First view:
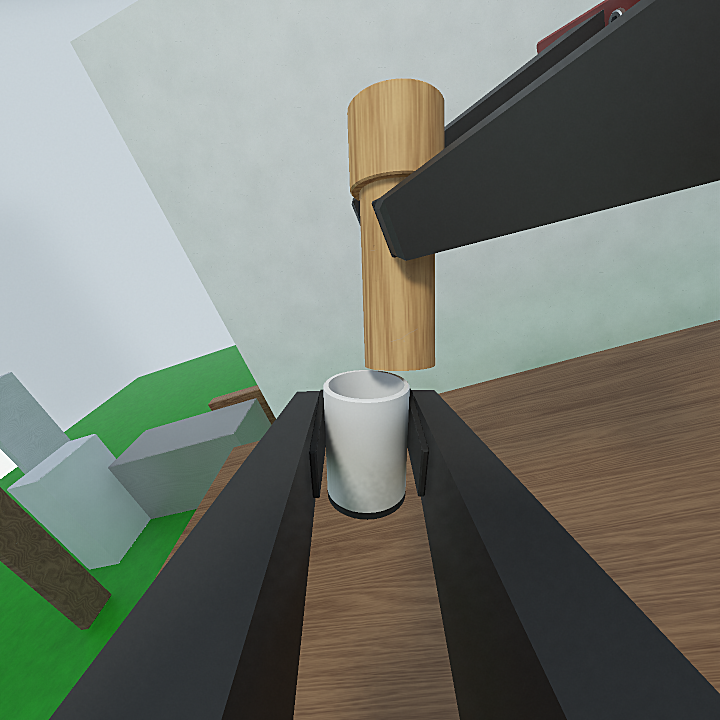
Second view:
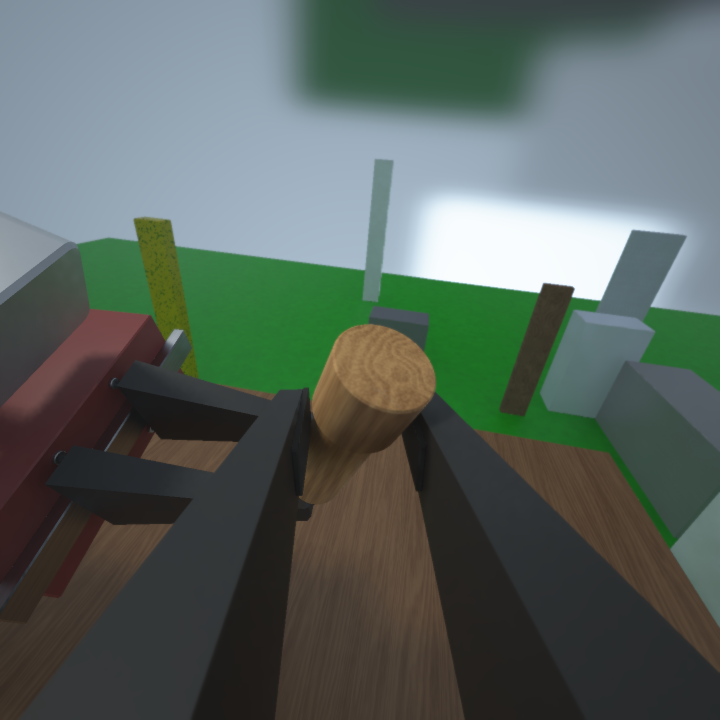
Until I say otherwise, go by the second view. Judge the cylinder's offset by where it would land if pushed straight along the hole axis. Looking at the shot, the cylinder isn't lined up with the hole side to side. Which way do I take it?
Left
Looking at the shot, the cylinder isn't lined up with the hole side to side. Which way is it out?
Right
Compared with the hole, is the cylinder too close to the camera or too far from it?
Too close
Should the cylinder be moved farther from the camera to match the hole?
Yes
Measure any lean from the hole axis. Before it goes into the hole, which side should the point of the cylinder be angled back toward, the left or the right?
It should be angled back toward the right.
